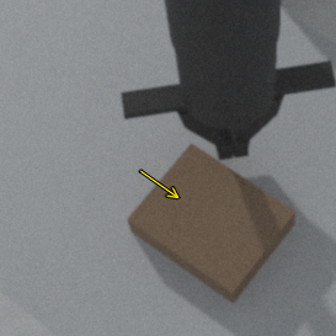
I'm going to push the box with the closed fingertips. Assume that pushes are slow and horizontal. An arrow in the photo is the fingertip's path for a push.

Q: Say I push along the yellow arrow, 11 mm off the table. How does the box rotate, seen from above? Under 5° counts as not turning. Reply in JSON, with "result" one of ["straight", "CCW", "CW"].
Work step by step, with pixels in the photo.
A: The push goes from (140, 171) to (177, 197).
In the photo, it goes mostly right.
The center of mass is at (211, 221).
The push's line passes through the center of mass.
Pushing right, through the center of mass, slides it with almost no turn.
Answer: {"result": "straight"}
